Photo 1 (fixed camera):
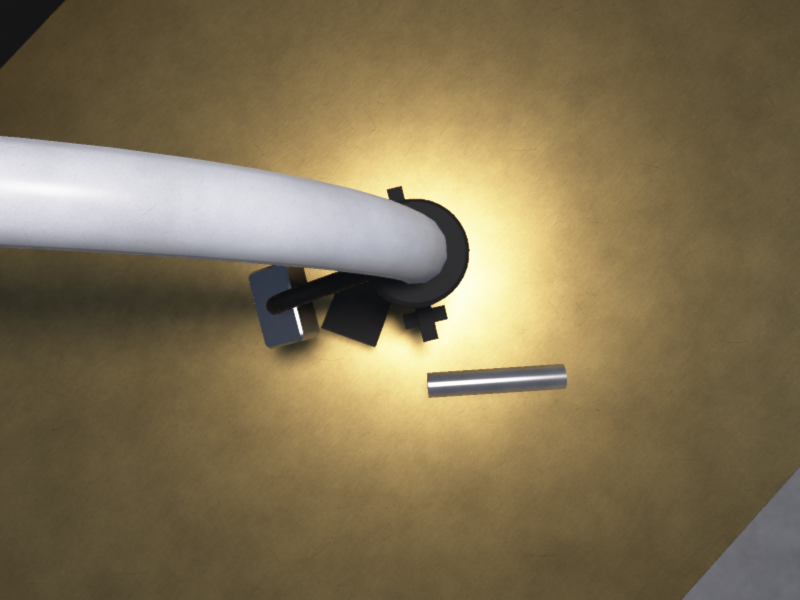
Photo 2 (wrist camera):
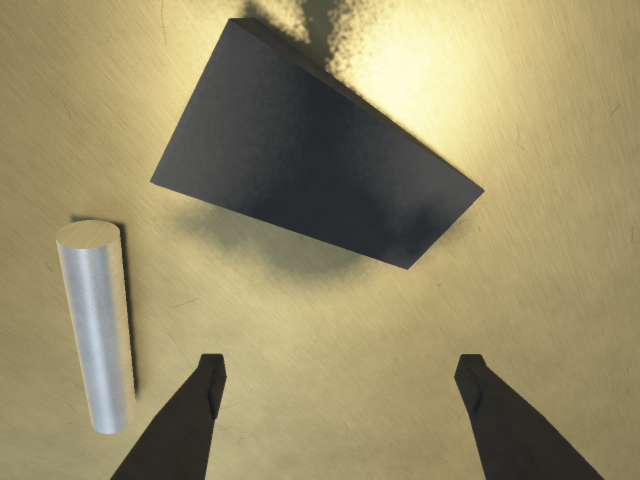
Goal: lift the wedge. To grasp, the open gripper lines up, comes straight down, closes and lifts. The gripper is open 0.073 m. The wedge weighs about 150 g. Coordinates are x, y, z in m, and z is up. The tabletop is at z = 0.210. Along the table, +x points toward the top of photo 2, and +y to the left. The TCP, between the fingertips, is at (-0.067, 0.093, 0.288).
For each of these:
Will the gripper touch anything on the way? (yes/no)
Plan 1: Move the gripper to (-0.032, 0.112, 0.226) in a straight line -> yes
